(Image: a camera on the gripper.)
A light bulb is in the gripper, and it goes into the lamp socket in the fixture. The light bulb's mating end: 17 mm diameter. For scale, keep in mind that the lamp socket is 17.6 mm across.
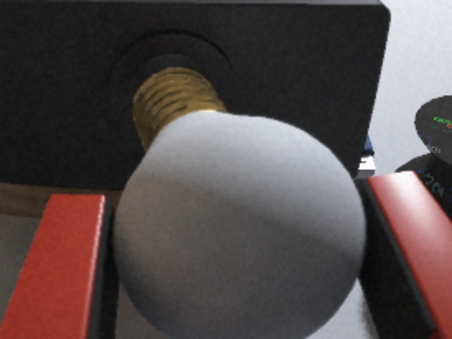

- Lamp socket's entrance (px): (172, 91)
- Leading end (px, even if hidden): (172, 102)
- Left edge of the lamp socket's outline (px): (130, 91)
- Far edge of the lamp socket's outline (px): (173, 125)
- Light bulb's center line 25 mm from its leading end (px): (211, 181)
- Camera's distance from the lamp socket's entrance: 10.9 cm
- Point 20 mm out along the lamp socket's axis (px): (173, 147)
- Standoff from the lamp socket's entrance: 6.3 mm
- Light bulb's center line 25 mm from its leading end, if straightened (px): (174, 183)
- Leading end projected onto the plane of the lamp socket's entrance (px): (172, 86)
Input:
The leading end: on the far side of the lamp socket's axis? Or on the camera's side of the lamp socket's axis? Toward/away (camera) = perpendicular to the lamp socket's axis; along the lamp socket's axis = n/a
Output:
Camera's side
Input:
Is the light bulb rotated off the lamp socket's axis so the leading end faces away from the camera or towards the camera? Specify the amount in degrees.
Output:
0.9° towards
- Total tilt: 13.6°
